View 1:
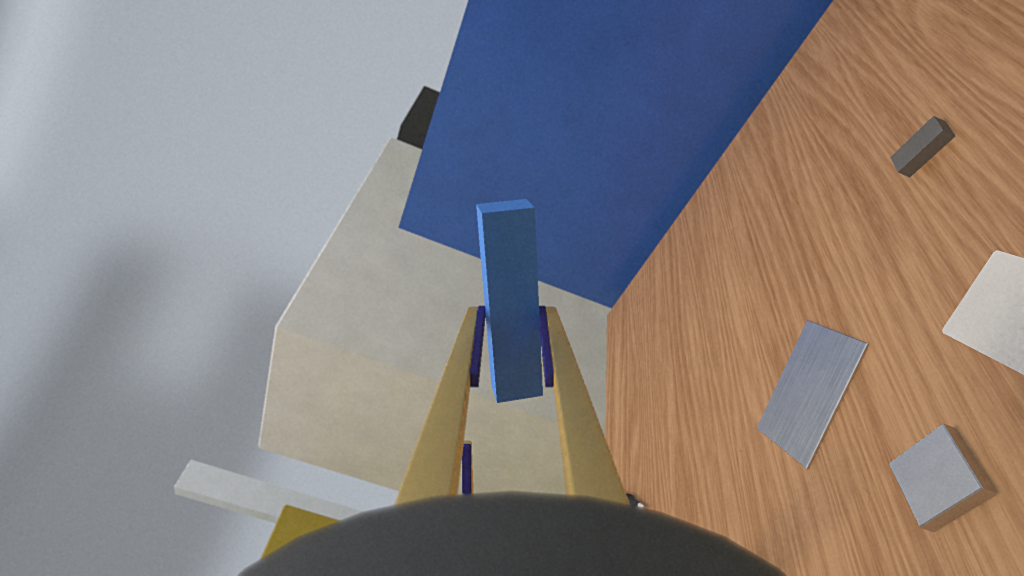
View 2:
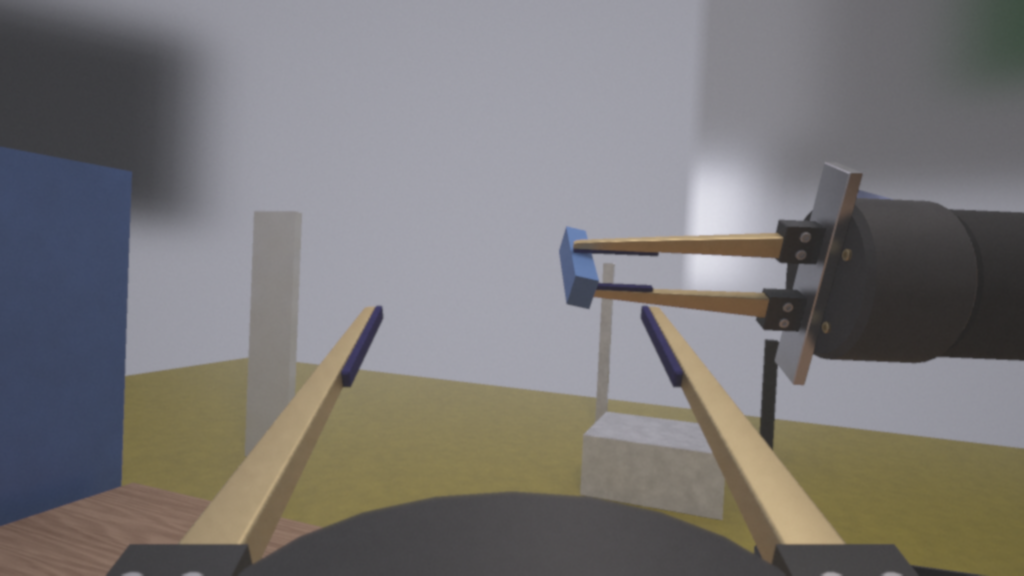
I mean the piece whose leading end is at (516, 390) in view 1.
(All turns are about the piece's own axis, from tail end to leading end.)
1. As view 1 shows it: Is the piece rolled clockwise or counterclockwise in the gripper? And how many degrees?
counterclockwise, 11°

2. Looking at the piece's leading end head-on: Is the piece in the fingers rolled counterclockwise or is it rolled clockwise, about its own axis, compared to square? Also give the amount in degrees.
clockwise, 11°
